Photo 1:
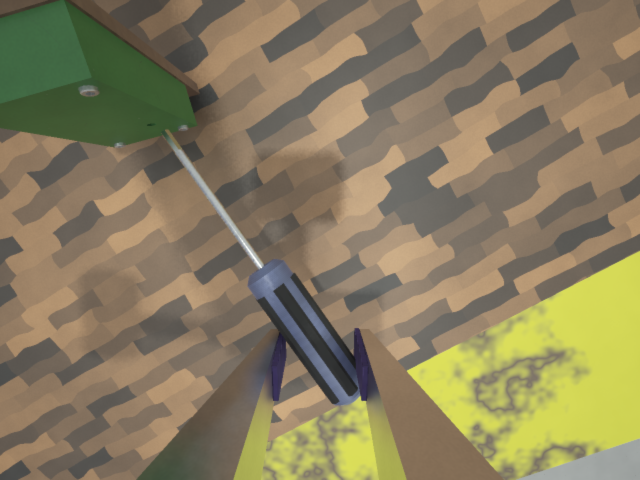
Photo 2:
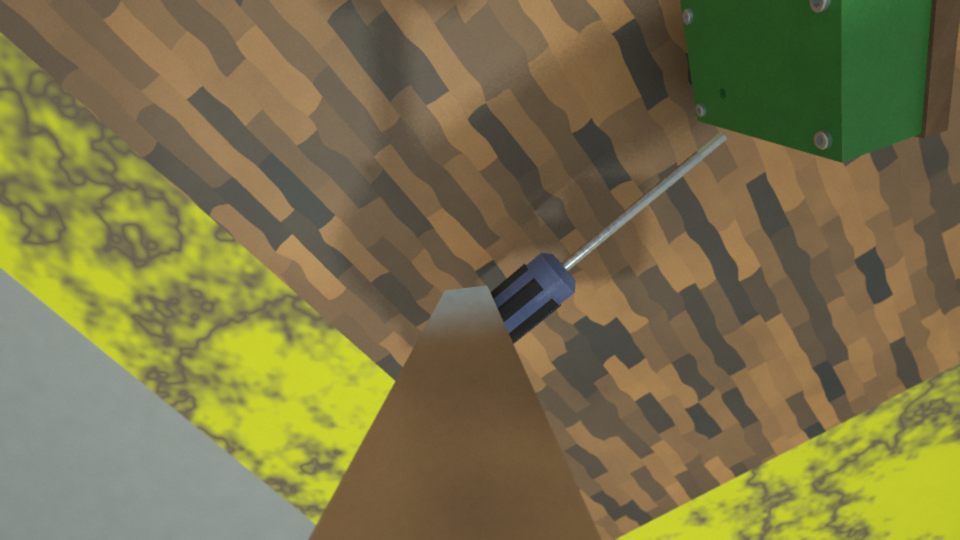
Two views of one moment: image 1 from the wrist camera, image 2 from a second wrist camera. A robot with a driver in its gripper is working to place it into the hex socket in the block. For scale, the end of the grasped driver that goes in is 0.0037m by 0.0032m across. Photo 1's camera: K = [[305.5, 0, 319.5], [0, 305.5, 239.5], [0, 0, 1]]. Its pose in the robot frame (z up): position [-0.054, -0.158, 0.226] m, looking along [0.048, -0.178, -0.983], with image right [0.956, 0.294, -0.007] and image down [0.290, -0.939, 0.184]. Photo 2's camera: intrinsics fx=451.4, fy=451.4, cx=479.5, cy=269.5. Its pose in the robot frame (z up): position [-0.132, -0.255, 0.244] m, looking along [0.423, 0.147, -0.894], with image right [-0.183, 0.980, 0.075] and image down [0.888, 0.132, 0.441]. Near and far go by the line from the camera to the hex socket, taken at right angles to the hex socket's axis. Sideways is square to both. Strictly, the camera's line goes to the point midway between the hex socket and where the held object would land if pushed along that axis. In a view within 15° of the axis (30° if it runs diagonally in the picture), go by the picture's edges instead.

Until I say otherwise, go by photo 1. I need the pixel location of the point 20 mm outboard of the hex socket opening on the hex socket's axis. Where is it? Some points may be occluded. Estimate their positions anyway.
(166, 168)
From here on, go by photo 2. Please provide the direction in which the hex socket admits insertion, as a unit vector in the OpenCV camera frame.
[0.93, -0.35, -0.09]
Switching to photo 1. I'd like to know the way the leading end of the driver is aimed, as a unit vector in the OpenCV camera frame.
[-0.57, -0.82, -0.08]
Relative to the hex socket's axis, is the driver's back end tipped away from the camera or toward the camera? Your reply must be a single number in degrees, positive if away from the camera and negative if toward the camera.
-12.4
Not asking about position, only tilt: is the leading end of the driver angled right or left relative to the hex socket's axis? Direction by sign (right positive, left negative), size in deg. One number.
-16.9
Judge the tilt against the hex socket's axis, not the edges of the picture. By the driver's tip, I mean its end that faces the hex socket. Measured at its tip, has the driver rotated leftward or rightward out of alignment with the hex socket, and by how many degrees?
Leftward, 16.9°
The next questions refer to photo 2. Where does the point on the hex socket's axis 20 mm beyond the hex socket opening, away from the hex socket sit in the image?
(667, 115)
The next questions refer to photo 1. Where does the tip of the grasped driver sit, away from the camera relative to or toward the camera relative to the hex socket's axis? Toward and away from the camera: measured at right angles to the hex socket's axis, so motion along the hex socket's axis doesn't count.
toward
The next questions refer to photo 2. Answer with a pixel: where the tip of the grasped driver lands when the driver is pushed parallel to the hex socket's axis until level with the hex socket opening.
(746, 126)
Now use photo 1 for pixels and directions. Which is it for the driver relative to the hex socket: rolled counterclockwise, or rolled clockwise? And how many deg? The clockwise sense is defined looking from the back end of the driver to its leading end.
Can't tell exactly from this view: somewhere between 21.0° clockwise and 9.0° counterclockwise. I'd look again from closer, or from another side.
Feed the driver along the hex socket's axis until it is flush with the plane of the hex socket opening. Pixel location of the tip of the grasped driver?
(158, 112)
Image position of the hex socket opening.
(151, 124)
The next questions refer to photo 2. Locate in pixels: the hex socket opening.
(722, 93)
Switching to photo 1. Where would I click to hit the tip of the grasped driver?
(164, 131)
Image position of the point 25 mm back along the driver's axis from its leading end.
(200, 181)
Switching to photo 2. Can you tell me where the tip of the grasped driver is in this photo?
(723, 135)
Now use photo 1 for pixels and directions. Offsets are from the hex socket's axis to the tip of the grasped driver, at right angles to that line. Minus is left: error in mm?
4.1 mm
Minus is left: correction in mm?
-4.1 mm
